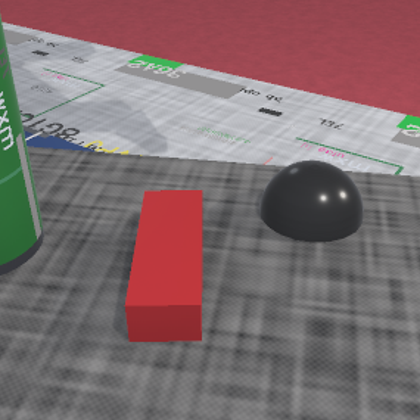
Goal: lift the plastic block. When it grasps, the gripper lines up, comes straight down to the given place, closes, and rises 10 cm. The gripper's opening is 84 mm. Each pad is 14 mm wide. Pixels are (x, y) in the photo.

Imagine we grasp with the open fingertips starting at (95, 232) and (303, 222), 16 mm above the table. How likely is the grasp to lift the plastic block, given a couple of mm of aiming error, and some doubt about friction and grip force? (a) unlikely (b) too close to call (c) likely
b
